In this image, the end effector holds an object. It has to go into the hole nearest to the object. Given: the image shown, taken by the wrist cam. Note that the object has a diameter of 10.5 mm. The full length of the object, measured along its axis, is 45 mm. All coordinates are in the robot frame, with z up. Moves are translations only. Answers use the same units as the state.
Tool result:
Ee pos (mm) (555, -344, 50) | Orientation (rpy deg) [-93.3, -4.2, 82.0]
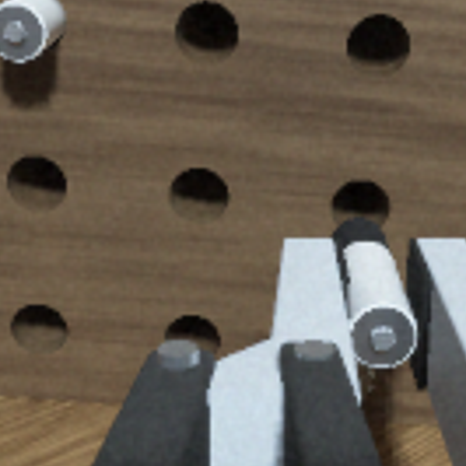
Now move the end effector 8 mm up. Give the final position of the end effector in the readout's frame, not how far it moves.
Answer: (555, -344, 58)
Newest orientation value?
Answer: [-93.3, -4.2, 82.0]
